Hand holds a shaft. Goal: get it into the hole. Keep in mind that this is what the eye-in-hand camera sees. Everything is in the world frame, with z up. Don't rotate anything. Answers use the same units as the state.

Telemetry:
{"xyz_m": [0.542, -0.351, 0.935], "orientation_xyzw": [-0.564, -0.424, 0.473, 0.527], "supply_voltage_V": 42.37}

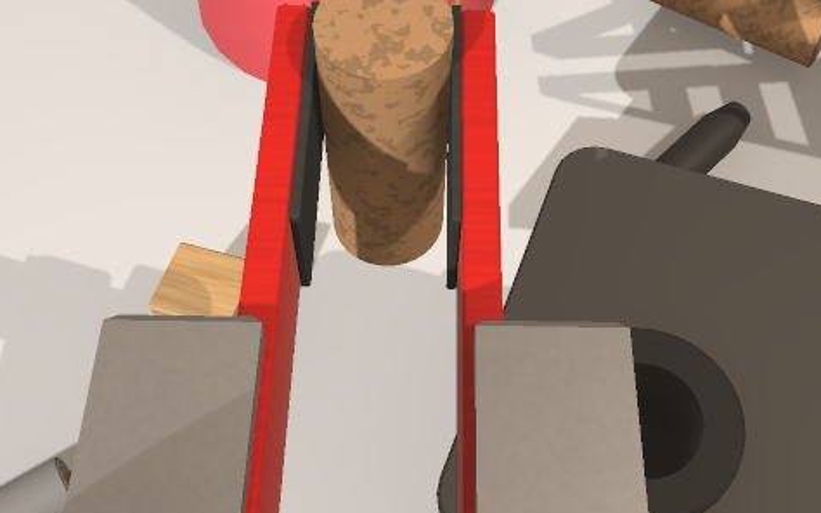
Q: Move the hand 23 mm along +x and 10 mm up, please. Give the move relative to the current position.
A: [0.023, 0.000, 0.010]
